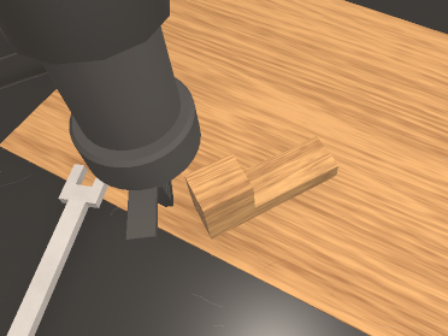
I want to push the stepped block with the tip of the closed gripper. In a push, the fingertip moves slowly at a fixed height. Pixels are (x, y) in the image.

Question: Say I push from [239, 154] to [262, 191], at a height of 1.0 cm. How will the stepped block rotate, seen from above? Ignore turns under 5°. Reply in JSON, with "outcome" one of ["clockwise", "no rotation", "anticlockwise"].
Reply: {"outcome": "clockwise"}
